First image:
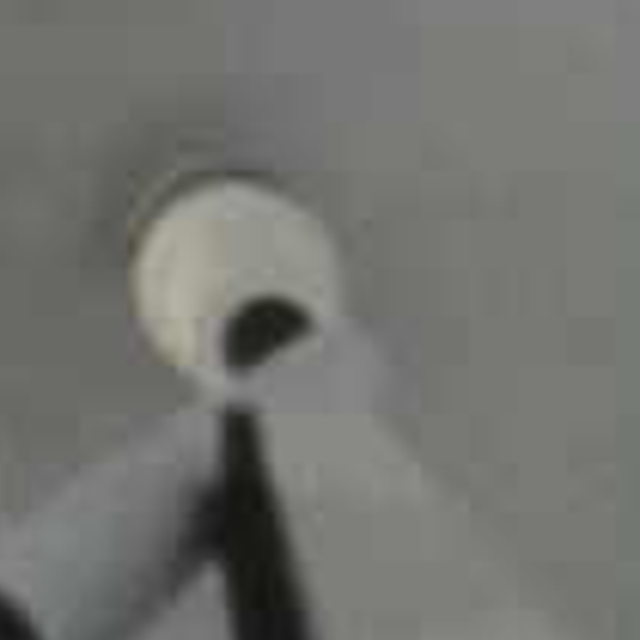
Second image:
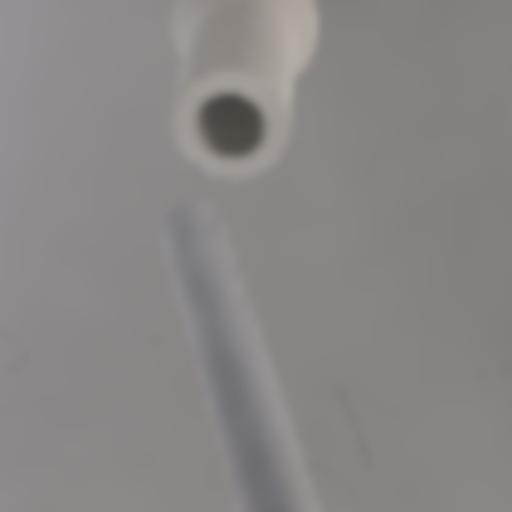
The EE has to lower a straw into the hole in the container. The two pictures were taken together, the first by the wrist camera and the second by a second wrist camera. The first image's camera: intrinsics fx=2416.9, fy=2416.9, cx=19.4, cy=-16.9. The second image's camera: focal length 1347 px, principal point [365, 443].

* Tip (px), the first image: [338, 368]
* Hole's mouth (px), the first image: [270, 345]
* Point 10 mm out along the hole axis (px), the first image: [281, 365]
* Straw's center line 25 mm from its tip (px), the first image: [299, 400]
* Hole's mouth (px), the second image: [230, 126]
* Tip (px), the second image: [191, 229]
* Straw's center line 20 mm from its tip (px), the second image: [221, 325]
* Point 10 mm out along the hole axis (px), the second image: [225, 159]
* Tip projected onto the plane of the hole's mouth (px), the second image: [205, 143]
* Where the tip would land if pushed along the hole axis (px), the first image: [306, 320]
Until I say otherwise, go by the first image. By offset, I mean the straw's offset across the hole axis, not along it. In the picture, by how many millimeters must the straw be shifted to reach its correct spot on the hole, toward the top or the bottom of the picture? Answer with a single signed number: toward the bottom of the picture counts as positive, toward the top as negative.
+2.6 mm
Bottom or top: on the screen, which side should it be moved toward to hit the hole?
bottom
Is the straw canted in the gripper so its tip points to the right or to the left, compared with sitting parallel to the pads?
Right
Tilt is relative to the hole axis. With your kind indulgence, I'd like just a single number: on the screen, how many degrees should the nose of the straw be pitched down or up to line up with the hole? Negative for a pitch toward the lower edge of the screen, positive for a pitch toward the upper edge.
+5°
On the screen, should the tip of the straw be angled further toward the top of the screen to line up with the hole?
Yes
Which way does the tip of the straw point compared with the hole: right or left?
Right
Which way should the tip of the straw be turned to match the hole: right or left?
Left
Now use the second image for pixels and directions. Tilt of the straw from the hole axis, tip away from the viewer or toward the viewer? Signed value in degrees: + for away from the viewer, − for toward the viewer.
-3
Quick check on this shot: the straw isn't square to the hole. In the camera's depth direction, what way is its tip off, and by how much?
Toward the camera, 3°
